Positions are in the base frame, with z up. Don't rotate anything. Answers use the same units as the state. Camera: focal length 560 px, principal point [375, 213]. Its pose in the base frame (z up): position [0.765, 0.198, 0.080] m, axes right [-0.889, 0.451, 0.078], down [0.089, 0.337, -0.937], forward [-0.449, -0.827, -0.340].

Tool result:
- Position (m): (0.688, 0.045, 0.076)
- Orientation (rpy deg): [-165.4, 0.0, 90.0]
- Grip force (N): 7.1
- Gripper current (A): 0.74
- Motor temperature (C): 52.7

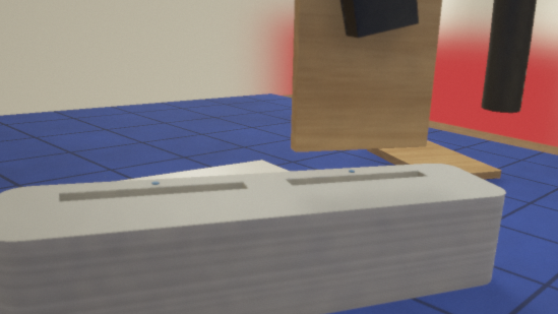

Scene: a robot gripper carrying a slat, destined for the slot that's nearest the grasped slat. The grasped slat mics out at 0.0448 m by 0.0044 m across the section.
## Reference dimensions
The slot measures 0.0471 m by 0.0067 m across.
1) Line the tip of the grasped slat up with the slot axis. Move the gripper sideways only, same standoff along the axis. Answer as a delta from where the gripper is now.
(0.000, 0.000, 0.000)
